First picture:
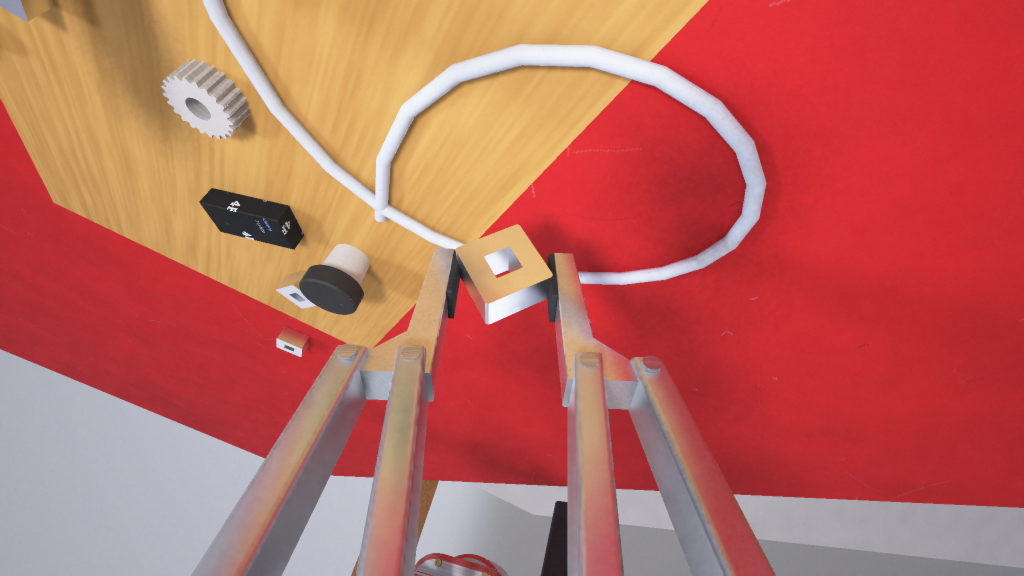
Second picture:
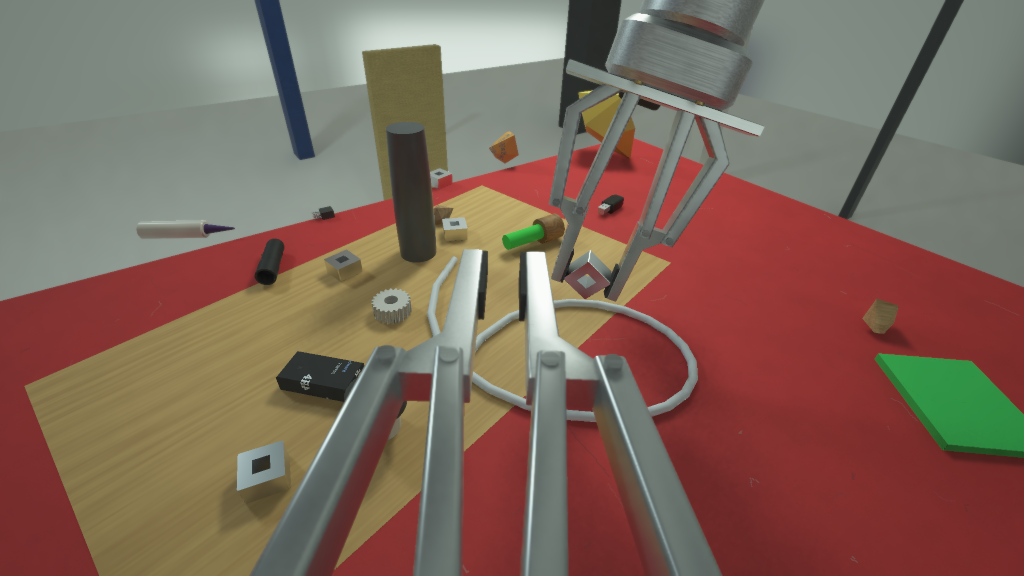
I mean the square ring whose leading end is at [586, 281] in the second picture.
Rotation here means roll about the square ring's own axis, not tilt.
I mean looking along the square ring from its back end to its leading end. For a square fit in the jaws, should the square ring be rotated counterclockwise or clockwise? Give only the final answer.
clockwise
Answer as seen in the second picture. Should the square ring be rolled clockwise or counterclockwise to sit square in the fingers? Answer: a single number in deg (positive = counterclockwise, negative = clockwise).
+29.0
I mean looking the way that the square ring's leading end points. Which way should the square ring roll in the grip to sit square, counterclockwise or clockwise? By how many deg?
clockwise, 29.0°
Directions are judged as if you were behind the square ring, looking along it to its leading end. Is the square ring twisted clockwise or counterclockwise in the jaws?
counterclockwise
